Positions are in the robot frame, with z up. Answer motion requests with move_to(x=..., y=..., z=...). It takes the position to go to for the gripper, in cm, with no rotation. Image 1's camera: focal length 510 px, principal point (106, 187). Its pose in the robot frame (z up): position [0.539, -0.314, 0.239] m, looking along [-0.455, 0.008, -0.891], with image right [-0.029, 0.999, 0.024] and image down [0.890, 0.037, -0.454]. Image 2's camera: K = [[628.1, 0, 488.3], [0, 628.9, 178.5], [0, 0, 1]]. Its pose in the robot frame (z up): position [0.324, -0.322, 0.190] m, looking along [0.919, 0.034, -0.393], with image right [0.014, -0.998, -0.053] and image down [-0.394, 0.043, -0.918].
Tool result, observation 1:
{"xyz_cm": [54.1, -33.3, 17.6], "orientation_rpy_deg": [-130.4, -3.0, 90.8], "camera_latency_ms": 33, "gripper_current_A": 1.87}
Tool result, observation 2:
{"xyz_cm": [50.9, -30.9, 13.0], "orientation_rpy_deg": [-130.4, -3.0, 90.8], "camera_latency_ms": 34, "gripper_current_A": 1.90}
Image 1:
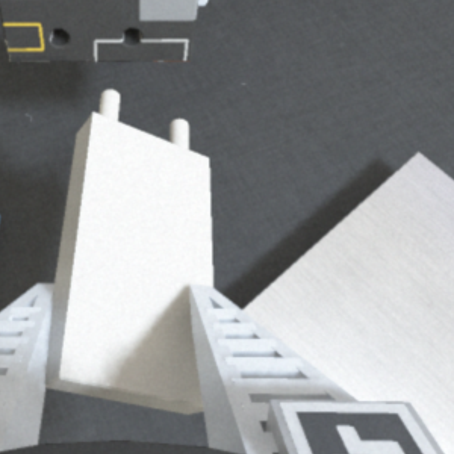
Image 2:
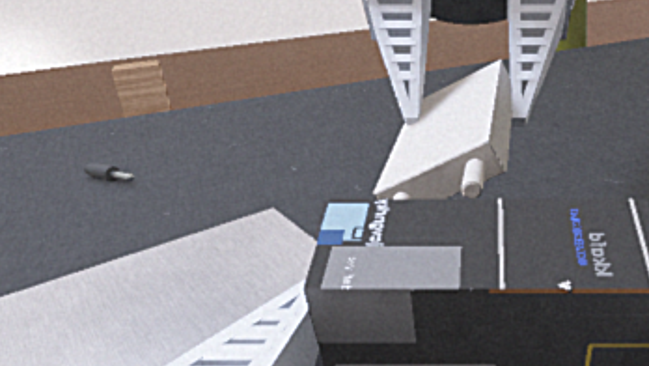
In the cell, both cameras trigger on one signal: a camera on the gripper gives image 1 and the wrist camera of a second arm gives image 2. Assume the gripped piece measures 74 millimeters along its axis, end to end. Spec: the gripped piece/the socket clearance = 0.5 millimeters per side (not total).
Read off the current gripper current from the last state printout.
1.90 A
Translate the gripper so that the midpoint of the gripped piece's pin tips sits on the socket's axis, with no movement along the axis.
move_to(x=50.8, y=-32.4, z=13.5)
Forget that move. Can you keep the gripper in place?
move_to(x=50.9, y=-30.9, z=13.0)
